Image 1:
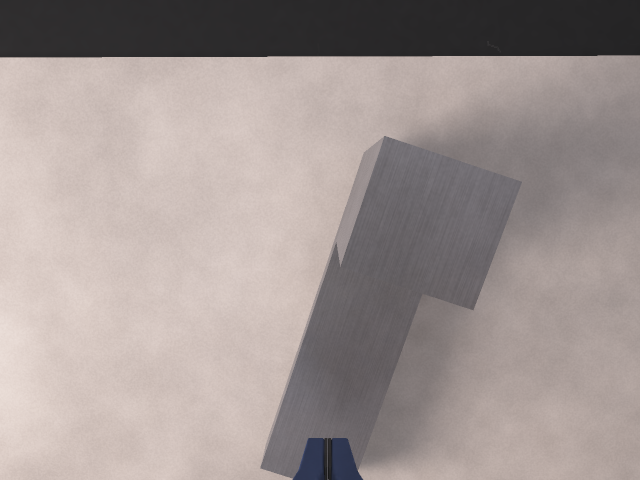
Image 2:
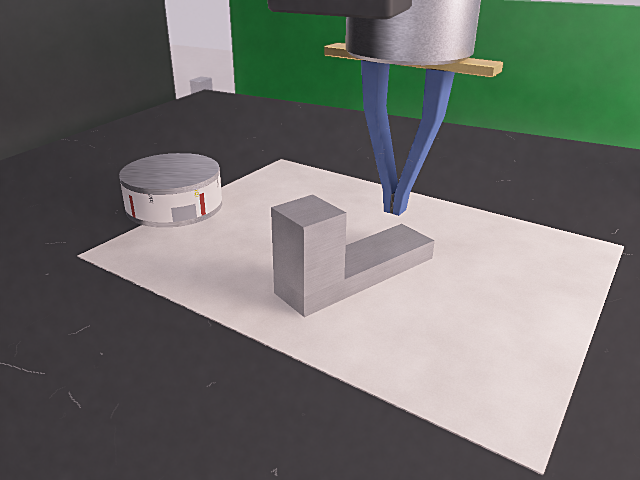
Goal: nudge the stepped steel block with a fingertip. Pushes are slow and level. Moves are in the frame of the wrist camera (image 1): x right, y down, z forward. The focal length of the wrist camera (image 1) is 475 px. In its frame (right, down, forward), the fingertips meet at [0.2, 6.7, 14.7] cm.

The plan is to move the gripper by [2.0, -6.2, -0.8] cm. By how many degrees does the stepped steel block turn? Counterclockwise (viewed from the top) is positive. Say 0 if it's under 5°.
0

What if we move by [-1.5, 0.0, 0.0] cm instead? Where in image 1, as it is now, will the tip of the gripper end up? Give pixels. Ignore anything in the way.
[280, 457]

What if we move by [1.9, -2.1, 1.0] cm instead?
[385, 380]

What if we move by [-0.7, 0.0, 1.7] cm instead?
[306, 435]

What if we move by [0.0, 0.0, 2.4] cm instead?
[326, 426]

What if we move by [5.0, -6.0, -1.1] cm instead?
[504, 266]

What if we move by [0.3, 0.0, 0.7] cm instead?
[338, 447]
